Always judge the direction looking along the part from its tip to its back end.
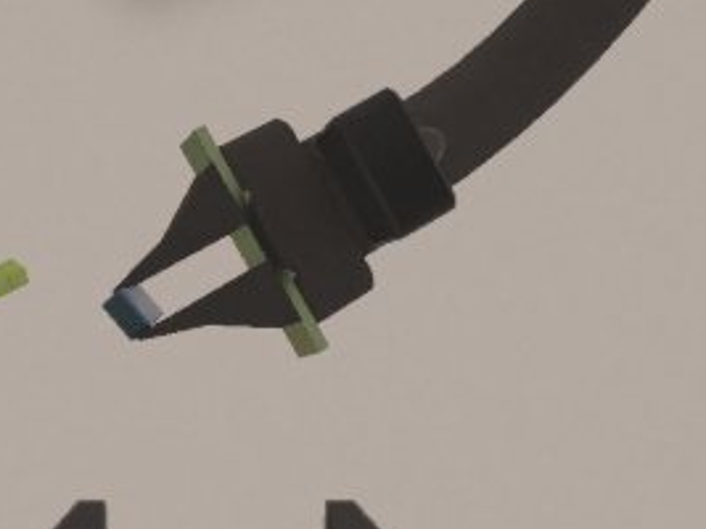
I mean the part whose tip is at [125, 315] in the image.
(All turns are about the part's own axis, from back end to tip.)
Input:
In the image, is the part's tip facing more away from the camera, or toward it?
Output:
toward

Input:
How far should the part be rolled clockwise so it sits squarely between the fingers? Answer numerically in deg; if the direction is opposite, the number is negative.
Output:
10.9
